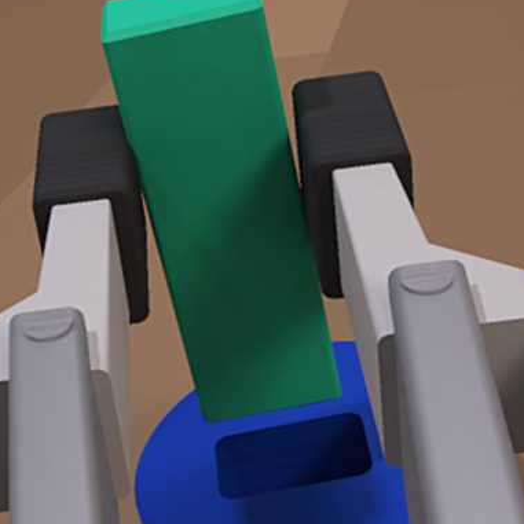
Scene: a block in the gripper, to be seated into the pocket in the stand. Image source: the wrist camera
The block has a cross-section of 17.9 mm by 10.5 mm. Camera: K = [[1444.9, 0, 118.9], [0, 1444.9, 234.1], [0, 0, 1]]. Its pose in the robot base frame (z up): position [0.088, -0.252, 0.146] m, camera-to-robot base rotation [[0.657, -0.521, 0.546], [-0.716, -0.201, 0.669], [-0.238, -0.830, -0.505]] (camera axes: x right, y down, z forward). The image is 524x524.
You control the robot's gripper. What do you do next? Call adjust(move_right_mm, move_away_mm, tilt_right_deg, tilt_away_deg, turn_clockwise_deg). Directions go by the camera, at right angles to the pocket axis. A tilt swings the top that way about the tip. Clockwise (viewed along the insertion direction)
adjust(0.8, -0.6, 0, 0, 0)

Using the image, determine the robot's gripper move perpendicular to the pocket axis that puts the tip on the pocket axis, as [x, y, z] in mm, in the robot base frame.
[0.2, -0.9, 0.0]

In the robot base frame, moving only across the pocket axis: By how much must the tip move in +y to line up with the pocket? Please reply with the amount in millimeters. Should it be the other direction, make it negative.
-0.9

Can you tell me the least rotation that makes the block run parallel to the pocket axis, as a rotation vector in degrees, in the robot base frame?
[0, 0, 0]

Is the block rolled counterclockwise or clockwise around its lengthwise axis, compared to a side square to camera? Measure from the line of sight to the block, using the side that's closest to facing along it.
clockwise

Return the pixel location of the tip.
[270, 389]

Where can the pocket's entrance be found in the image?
[291, 454]

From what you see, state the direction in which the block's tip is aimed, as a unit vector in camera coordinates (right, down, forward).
[0.24, 0.83, 0.51]

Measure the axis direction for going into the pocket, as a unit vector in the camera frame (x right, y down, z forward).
[0.24, 0.83, 0.50]

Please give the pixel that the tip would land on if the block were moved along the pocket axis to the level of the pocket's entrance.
[285, 453]

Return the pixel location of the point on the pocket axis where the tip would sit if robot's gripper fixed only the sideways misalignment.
[276, 391]

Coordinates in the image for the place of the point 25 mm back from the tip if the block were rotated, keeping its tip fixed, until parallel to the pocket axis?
[231, 230]
